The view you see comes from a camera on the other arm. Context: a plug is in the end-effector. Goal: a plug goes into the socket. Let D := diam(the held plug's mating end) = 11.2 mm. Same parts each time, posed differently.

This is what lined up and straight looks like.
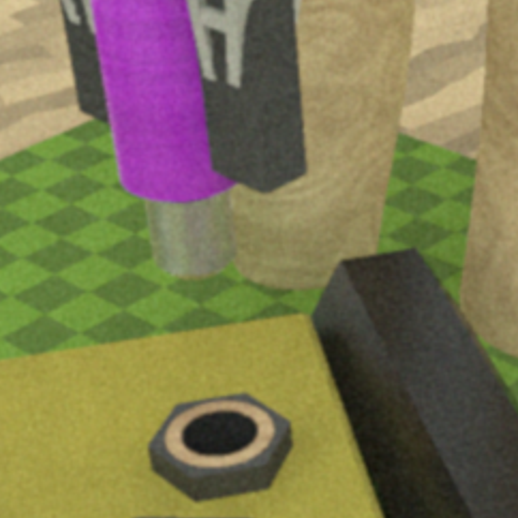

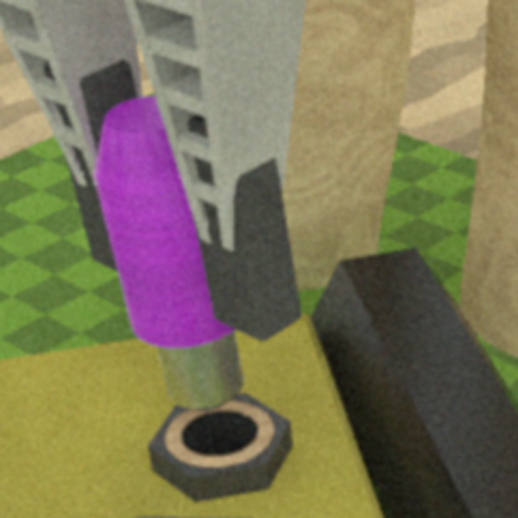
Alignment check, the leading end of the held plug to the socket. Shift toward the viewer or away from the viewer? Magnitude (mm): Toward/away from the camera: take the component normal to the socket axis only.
Toward, 1.3 mm
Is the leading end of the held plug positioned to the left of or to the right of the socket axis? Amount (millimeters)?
Left, 0.9 mm

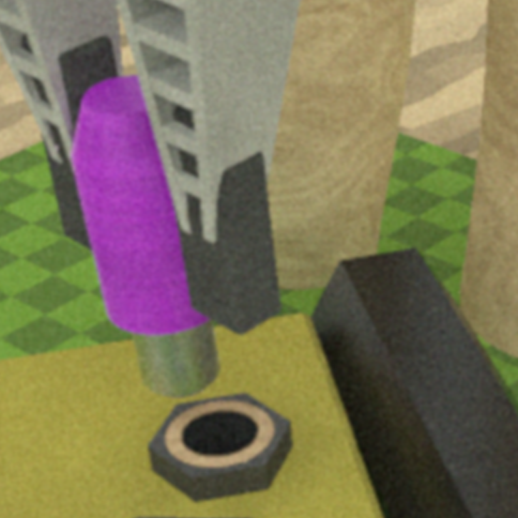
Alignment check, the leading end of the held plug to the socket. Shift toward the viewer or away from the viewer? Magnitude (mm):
Away, 0.5 mm
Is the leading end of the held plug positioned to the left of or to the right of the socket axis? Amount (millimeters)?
Left, 4.2 mm

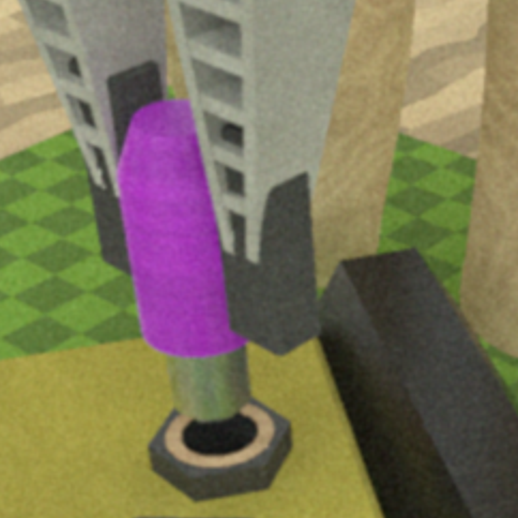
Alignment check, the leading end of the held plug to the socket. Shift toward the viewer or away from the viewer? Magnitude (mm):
Away, 3.4 mm
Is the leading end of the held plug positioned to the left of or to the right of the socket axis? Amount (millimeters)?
Left, 0.3 mm

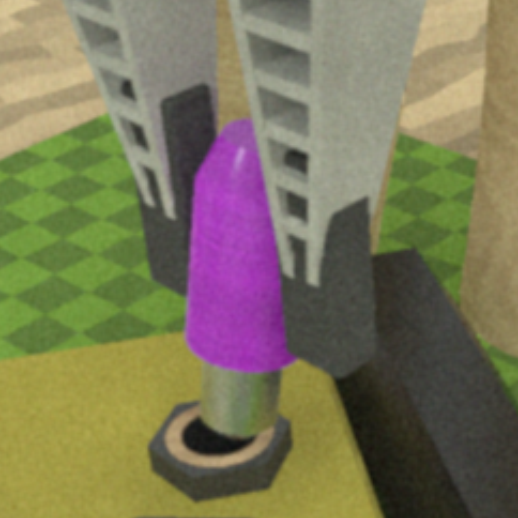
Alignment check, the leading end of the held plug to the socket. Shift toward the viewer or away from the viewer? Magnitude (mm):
Away, 4.0 mm
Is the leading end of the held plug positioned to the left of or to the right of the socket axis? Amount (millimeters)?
Right, 2.8 mm

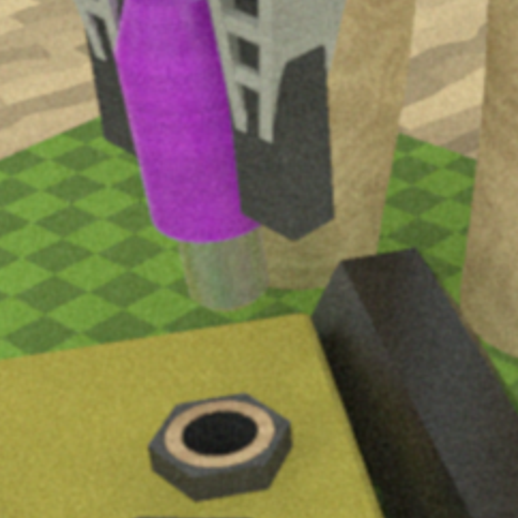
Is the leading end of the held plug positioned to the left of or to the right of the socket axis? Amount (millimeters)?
Right, 4.1 mm

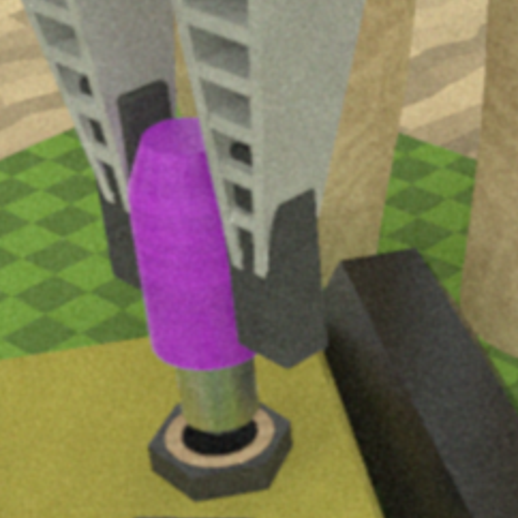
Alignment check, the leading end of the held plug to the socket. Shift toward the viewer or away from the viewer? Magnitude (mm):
Away, 1.7 mm
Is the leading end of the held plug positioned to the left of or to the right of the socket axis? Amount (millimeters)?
Right, 0.7 mm
